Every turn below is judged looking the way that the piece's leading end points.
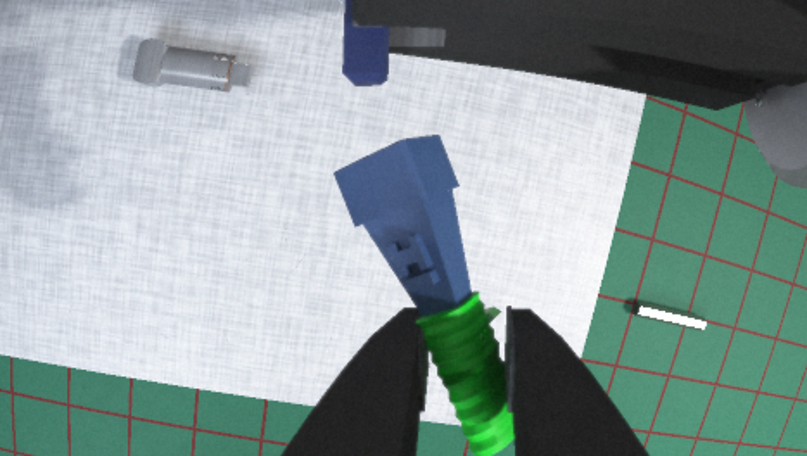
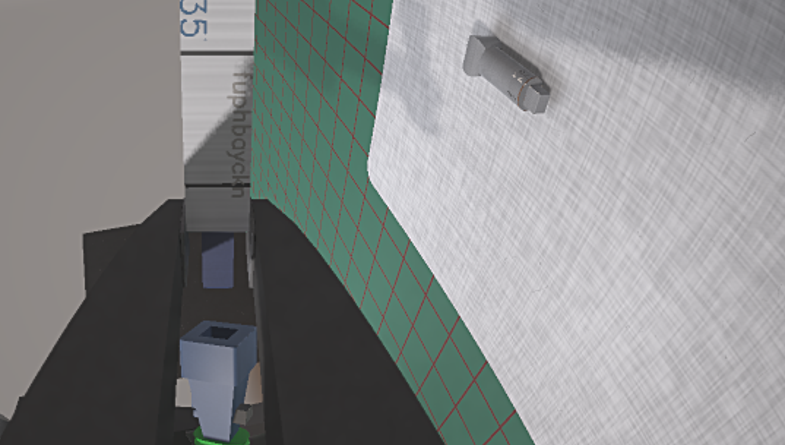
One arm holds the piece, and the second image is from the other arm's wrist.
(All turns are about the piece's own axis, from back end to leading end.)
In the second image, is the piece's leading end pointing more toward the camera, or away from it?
toward
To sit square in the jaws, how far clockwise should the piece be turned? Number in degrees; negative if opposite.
+23
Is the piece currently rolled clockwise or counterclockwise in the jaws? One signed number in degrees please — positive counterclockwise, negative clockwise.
+23
